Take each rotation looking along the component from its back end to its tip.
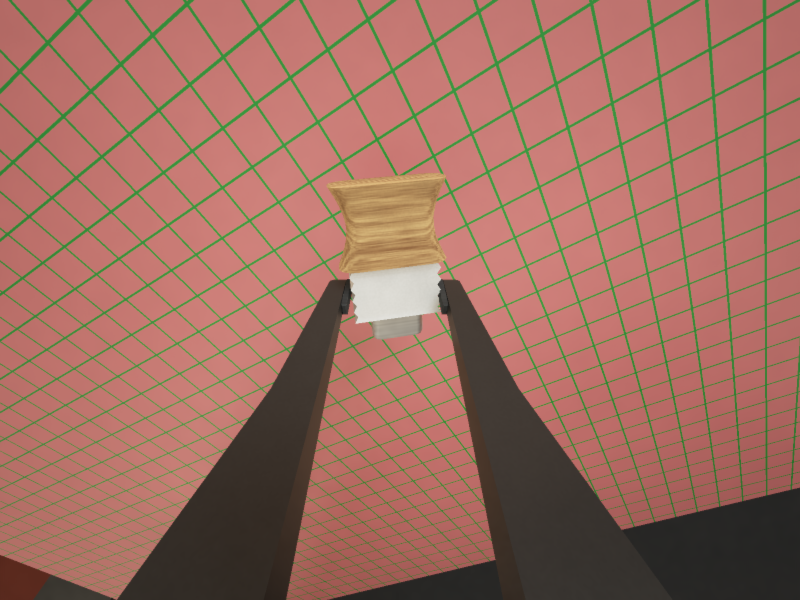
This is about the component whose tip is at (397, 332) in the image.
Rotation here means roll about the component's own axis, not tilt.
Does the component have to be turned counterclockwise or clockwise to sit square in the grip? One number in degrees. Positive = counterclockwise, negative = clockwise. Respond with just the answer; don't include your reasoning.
-9.1
